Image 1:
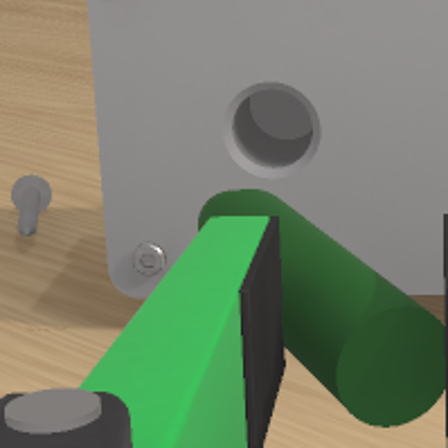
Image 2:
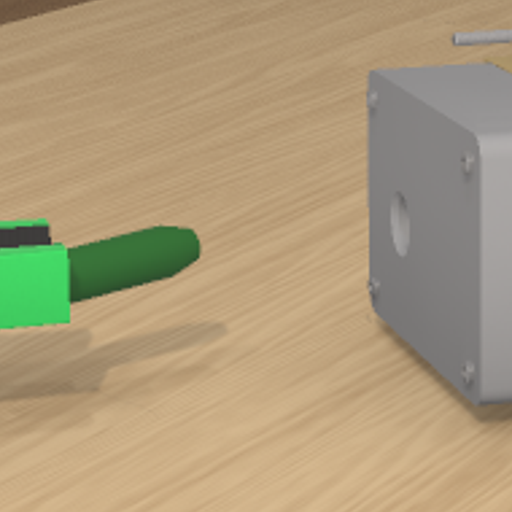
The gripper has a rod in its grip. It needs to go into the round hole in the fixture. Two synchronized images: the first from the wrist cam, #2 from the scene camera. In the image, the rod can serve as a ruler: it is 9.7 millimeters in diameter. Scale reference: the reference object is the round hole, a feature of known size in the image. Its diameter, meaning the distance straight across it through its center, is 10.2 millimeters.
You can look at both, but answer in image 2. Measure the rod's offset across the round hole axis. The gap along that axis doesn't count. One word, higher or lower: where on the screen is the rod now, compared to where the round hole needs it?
lower
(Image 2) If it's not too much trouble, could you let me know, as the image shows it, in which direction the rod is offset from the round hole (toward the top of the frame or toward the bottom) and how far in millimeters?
Toward the bottom of the frame, 1.0 mm
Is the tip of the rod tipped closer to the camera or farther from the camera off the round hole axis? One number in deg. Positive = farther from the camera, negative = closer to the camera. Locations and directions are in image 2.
24
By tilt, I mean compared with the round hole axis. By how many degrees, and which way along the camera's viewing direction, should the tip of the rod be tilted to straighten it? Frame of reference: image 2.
24° toward the camera
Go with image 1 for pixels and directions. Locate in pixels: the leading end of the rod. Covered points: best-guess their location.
(228, 221)
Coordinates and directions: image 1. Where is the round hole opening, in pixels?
(271, 130)
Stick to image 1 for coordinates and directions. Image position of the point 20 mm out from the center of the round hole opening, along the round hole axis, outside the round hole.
(252, 166)
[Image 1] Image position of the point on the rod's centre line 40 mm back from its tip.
(389, 361)
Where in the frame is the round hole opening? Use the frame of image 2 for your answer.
(400, 223)
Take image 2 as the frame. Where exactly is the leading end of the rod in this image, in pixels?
(190, 244)
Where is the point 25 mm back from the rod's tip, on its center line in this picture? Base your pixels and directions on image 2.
(78, 273)
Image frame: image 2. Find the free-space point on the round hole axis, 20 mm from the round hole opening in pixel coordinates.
(296, 231)
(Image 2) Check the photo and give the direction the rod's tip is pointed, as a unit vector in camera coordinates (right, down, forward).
[0.77, -0.17, 0.61]
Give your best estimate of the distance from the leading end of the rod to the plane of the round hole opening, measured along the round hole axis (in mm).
40.2 mm
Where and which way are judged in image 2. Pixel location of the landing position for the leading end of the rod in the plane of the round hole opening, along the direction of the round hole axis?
(400, 229)
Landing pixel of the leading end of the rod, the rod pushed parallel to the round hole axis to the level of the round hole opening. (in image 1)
(272, 138)
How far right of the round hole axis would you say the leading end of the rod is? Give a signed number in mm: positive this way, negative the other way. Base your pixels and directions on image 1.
0.1
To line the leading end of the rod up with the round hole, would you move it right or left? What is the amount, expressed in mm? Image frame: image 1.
Left, 0.1 mm
